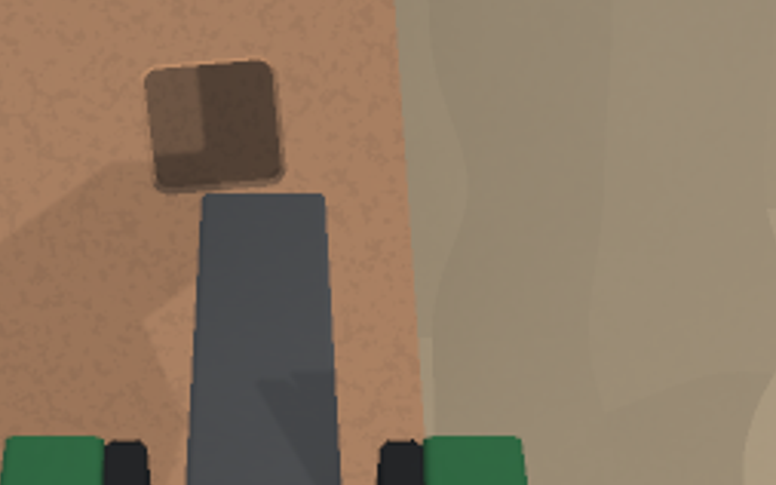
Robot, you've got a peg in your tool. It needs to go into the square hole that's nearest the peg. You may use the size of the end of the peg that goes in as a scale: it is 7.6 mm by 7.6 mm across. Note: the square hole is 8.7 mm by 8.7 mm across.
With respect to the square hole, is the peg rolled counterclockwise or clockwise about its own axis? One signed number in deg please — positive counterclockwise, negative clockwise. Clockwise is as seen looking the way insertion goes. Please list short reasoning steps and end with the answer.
Across its leading end, its midline runs from (202, 248) to (324, 248)
Matched to the square hole, that would run from (202, 253) to (324, 243)
So it's rolled about 5° clockwise
Final answer: -5
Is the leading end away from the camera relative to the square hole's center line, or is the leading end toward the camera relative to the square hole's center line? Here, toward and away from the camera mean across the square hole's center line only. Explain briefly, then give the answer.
Leading end at (263, 248), square hole at (213, 126)
Gap along the axis ≈ 17.5 mm
Pushed straight in, it lands at (263, 141)
Its miss has a component of 13.9 px away from the camera
Scale that way ≈ 13.77 px/mm
Offset = 13.9 / 13.77 = 1.0 mm
Final answer: Away
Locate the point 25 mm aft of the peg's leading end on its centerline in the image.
(263, 445)
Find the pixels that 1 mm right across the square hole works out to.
14.7
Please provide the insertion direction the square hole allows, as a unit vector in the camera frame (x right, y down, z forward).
[0.00, -0.49, 0.87]
